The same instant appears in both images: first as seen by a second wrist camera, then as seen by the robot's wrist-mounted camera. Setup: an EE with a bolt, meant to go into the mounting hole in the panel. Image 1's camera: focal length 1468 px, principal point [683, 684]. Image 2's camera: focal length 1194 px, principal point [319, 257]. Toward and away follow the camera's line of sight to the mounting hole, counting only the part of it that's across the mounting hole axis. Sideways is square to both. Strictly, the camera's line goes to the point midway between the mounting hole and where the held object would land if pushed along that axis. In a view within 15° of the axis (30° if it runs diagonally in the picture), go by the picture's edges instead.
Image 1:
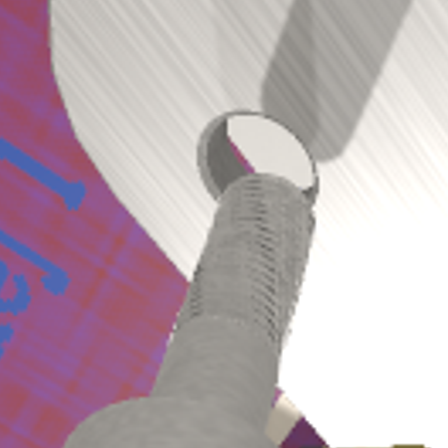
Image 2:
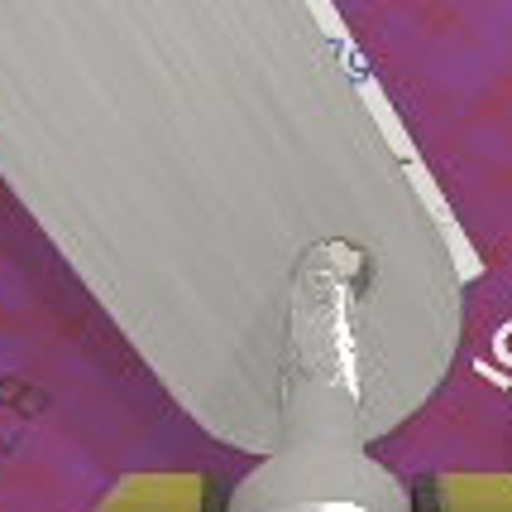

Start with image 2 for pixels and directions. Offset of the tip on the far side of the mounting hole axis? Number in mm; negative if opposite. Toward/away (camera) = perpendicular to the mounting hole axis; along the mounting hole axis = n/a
-1.7
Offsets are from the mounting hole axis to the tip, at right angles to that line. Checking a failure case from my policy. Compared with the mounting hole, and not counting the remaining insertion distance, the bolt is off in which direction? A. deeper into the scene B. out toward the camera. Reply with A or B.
B
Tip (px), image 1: [268, 216]
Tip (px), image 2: [319, 299]
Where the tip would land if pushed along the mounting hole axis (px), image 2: [310, 275]
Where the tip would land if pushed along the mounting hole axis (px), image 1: [291, 181]
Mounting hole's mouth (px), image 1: [257, 171]
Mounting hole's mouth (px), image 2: [333, 279]
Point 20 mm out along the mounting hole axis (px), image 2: [369, 365]
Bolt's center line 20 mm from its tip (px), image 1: [230, 341]
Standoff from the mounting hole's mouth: 6.4 mm
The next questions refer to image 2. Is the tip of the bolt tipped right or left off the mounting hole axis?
Right
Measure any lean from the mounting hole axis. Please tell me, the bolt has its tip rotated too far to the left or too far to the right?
Too far to the right.
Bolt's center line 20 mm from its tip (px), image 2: [319, 397]
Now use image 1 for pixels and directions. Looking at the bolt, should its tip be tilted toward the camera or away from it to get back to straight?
toward
